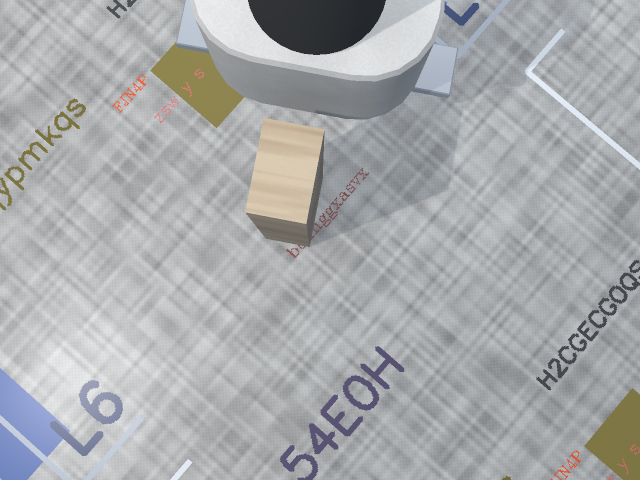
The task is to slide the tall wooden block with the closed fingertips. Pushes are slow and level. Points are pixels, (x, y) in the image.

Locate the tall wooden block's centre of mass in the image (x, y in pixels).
(290, 192)
